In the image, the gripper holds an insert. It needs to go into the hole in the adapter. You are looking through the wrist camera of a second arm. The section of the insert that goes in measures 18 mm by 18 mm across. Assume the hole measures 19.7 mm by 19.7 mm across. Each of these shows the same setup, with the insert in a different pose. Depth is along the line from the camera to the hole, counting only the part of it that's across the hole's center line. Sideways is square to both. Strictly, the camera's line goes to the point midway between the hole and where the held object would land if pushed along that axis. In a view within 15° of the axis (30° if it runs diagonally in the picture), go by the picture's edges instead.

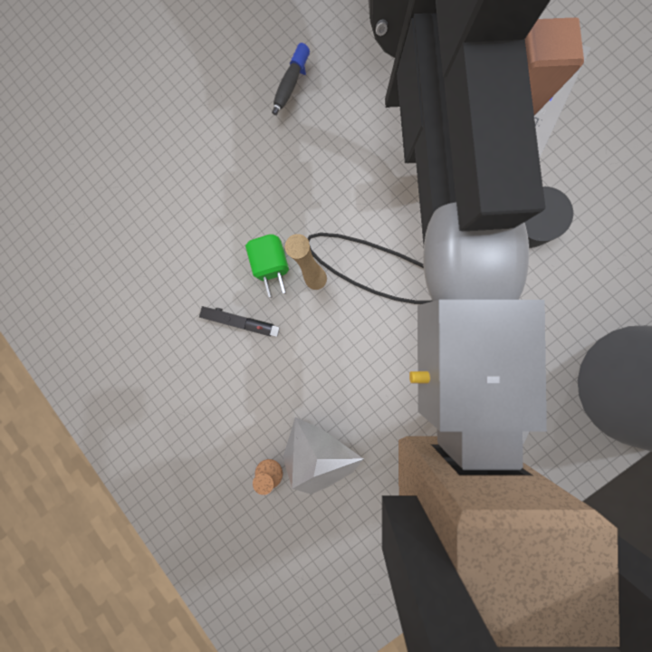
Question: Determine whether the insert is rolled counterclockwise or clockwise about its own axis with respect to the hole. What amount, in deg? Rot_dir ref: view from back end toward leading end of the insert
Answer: 0°

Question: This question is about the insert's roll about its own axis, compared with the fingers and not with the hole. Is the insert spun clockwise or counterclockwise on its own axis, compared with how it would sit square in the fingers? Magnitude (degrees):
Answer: 1° clockwise

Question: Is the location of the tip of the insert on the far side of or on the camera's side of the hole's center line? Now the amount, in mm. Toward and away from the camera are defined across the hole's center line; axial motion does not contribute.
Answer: 0 mm

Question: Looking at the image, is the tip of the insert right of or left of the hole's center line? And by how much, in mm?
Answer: 0 mm

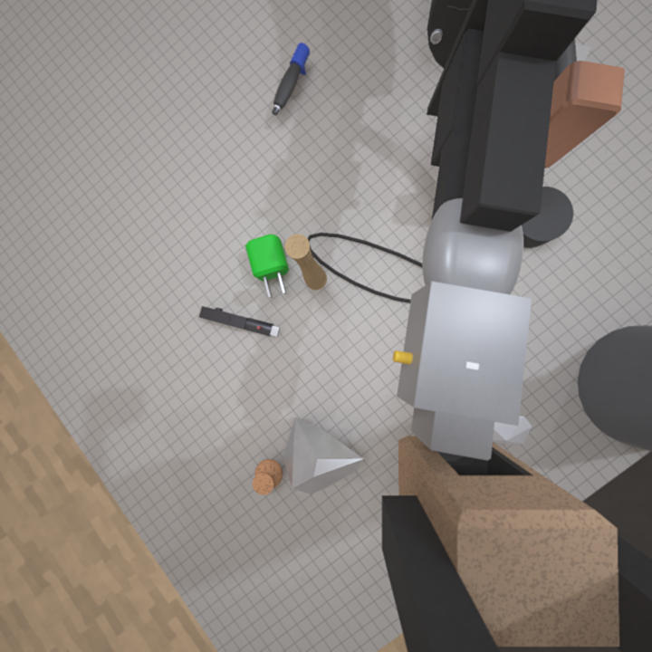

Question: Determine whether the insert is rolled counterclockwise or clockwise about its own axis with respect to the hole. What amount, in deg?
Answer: 0°

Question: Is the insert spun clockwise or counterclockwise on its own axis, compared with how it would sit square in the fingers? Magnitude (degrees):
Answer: 0°

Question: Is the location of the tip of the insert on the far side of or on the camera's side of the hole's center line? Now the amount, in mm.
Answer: 4 mm to the camera's side

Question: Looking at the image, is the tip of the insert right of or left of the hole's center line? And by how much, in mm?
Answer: 9 mm left

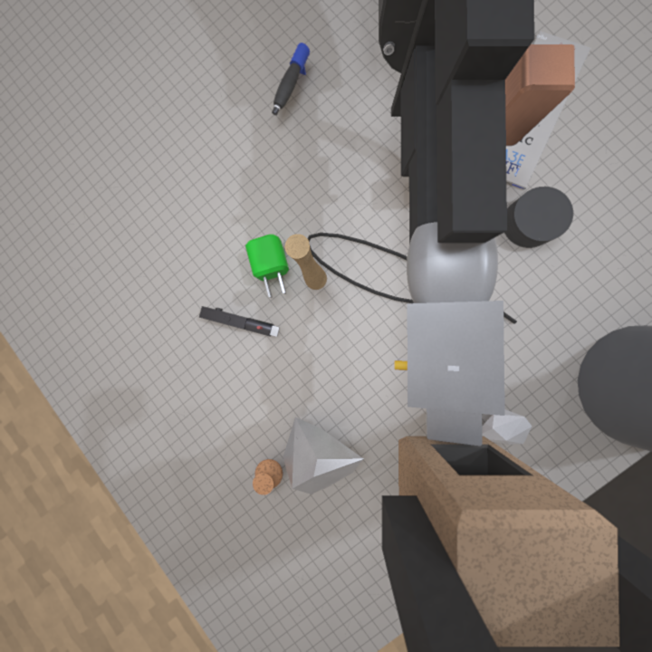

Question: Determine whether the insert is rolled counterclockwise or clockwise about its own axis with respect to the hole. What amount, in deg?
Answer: 20° clockwise

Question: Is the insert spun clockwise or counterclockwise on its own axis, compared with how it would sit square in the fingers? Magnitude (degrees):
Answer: 20° clockwise

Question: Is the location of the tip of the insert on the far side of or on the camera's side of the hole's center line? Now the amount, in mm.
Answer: 14 mm to the far side

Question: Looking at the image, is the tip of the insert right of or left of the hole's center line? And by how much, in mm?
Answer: 8 mm left

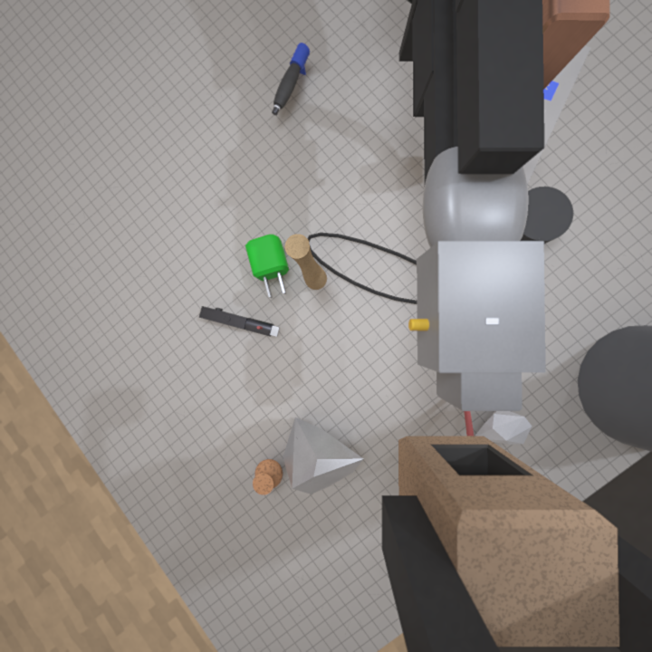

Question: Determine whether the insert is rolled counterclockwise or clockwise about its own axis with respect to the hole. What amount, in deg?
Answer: 0°

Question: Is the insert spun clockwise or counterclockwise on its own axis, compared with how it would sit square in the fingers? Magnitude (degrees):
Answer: 0°

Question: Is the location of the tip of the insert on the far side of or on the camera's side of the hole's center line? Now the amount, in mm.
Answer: 0 mm

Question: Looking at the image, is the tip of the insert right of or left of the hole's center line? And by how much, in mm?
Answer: 0 mm

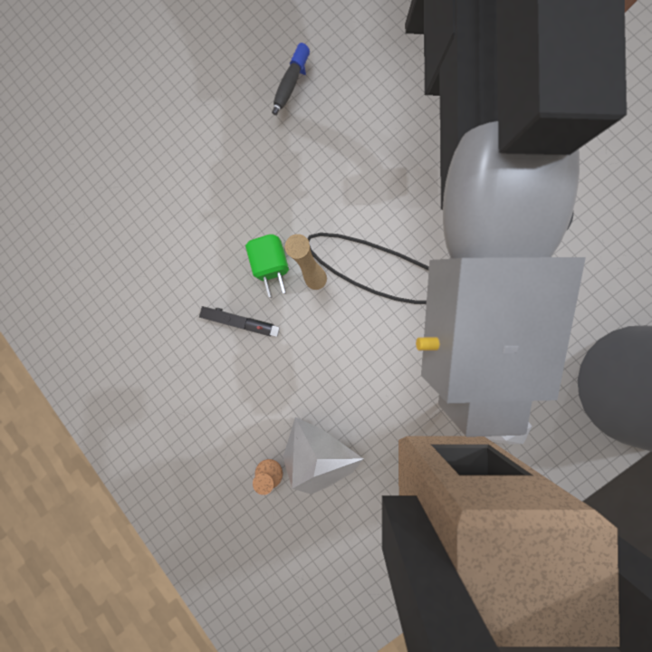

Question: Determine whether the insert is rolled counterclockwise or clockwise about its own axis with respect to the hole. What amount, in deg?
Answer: 2° counterclockwise

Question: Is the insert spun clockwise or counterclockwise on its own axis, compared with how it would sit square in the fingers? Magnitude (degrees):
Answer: 0°

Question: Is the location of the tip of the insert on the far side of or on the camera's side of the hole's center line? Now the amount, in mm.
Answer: 2 mm to the camera's side

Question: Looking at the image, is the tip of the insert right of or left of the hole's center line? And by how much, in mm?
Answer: 1 mm right

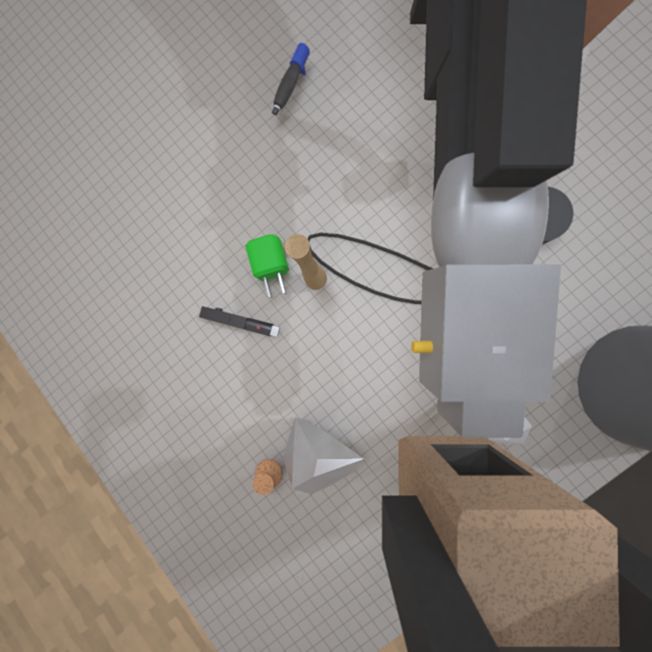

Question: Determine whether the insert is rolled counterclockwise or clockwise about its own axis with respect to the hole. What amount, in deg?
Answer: 1° clockwise

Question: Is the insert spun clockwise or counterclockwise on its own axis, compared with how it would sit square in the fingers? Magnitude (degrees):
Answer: 1° clockwise

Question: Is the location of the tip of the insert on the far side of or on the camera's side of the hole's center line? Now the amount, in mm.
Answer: 0 mm

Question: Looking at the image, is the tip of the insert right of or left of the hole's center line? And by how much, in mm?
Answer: 0 mm

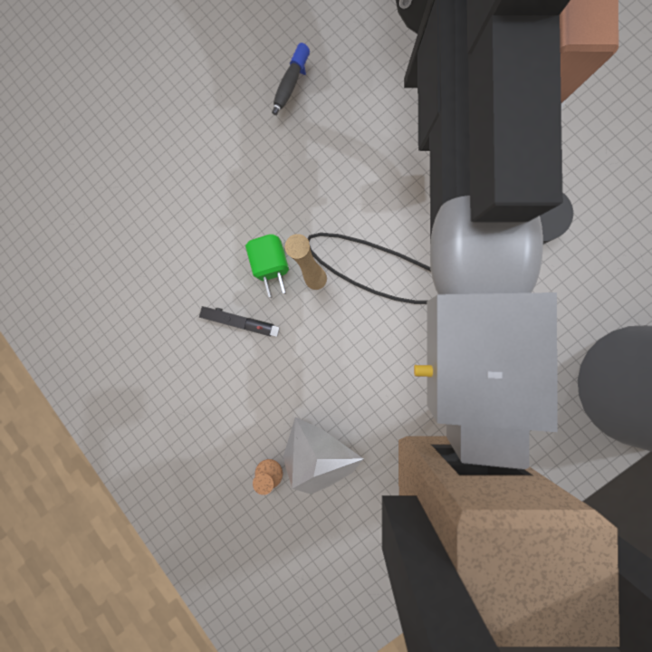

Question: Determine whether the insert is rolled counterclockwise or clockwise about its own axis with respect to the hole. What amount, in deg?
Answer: 12° clockwise

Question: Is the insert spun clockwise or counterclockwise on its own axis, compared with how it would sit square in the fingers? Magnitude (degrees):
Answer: 12° clockwise

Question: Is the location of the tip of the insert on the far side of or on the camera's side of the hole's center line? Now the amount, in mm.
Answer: 0 mm

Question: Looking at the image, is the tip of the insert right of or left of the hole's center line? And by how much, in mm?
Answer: 2 mm right

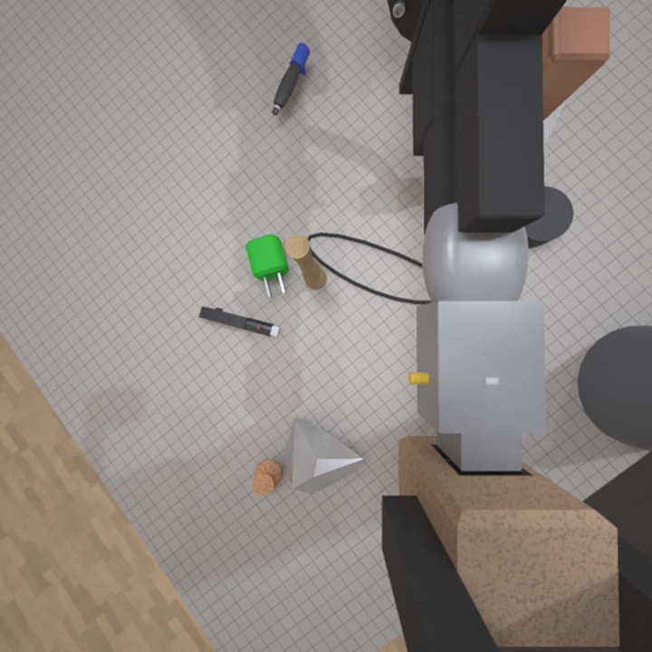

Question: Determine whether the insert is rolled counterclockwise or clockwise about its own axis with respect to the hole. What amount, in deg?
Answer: 0°

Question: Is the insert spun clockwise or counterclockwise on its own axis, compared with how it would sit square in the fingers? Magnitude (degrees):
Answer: 0°

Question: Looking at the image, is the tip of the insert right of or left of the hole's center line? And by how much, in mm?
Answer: 0 mm
